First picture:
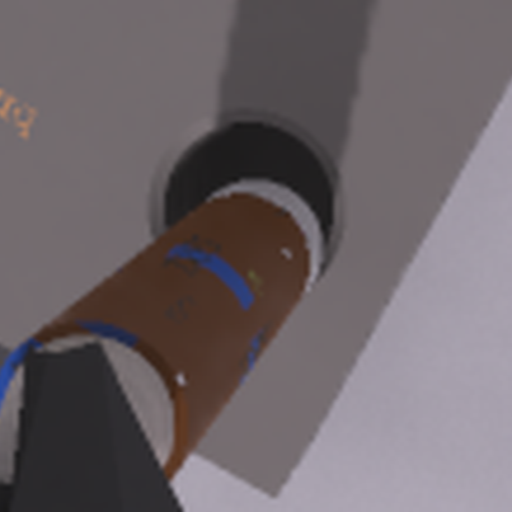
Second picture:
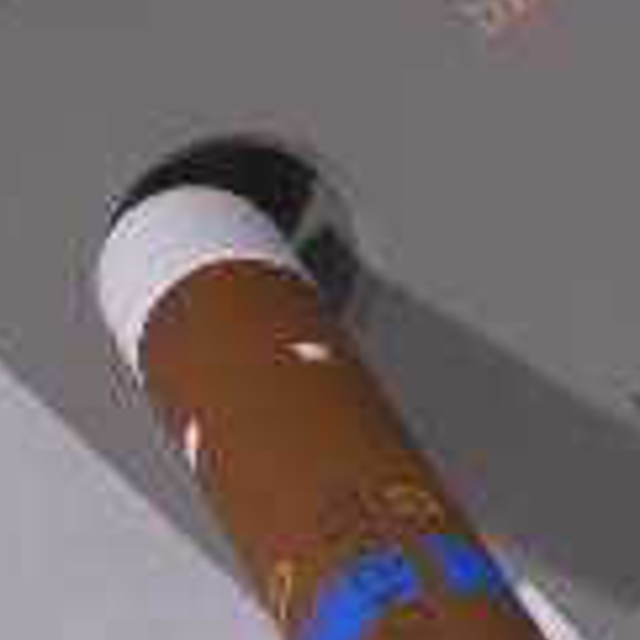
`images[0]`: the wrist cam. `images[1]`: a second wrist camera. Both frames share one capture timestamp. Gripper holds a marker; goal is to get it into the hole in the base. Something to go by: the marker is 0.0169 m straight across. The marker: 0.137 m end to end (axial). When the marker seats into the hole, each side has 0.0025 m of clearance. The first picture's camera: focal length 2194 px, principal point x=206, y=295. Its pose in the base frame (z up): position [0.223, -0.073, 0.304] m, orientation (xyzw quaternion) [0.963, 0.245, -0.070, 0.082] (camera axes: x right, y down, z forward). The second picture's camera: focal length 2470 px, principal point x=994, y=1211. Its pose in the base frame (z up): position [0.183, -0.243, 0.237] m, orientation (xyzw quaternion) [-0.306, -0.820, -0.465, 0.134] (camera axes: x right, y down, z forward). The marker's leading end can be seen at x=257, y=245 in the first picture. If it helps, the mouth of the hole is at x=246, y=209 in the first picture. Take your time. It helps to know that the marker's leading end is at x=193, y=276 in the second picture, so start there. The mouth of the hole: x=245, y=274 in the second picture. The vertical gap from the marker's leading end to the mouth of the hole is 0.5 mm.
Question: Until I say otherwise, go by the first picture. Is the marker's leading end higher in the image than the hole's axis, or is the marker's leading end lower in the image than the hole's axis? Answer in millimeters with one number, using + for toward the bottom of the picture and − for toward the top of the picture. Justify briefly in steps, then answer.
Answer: Leading end at x=257, y=245, hole at x=246, y=209
Gap along the axis ≈ 0.5 mm
Pushed straight in, it lands at x=257, y=245
Its miss has a component of 35.9 px toward the bottom of the picture
Scale that way ≈ 7.9 px/mm
Offset = 35.9 / 7.9 = 4.5 mm
Answer: +4.5

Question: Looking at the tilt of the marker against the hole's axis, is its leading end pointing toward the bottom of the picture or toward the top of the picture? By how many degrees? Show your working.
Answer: Leading end at x=257, y=245
50 mm back along its center line: x=189, y=316
If it were straight, that would be at x=183, y=295
The difference has a component of 21.6 px toward the bottom of the picture
At about 9.56 px/mm, that's 21.6 / 9.56 = 2.3 mm
Its tail end leans asin(2.3 / 50) = 3° that way, so its leading end points toward the top of the picture
Answer: up, 3 degrees

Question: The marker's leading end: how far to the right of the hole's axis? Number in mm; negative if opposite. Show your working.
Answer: Leading end at x=257, y=245, hole at x=246, y=209
Gap along the axis ≈ 0.5 mm
Pushed straight in, it lands at x=257, y=245
Its miss has a component of 11.6 px to the right
Scale that way ≈ 7.84 px/mm
Offset = 11.6 / 7.84 = 1.5 mm
Answer: +1.5
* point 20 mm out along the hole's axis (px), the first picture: x=219, y=224
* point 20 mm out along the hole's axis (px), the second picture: x=326, y=388
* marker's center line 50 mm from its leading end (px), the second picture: x=381, y=588
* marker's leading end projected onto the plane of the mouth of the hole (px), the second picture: x=191, y=273
